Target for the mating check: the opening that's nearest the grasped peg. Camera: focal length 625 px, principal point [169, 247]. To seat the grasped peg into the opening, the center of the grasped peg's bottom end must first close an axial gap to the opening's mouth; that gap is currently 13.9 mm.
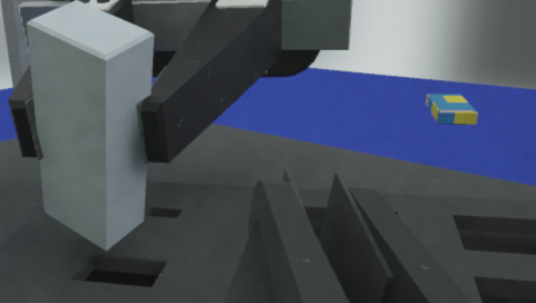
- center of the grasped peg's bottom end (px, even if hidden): [94, 218]
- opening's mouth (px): [119, 269]
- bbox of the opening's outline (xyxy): [69, 253, 167, 286]
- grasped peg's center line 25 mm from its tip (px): [92, 152]
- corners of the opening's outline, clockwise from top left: [92, 253], [167, 260], [150, 286], [69, 278]
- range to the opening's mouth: 19.2 cm
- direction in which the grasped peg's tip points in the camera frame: [-0.07, 0.70, 0.71]
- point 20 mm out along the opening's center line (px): [114, 207]
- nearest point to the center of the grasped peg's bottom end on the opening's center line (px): [116, 227]
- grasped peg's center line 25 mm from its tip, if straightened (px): [86, 138]
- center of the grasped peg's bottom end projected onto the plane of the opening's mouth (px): [98, 259]
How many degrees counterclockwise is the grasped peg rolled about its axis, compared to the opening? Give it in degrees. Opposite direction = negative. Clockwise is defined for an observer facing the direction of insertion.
-21
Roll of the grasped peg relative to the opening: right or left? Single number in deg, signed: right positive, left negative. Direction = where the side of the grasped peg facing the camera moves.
-21
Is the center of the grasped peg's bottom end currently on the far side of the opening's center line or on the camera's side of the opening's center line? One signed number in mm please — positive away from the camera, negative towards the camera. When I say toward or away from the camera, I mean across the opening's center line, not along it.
8.7
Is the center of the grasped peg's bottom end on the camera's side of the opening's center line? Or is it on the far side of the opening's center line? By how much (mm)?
8.7 mm to the far side
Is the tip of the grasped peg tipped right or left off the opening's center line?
left
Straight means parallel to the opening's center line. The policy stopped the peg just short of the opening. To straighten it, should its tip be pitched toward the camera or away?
Its tip should be pitched toward the camera.
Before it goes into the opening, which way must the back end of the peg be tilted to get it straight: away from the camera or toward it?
The back end must be tilted 22° away from the camera.
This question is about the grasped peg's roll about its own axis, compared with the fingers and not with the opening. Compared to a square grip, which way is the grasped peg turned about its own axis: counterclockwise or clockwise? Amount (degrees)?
23 degrees clockwise
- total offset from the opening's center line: 10.8 mm
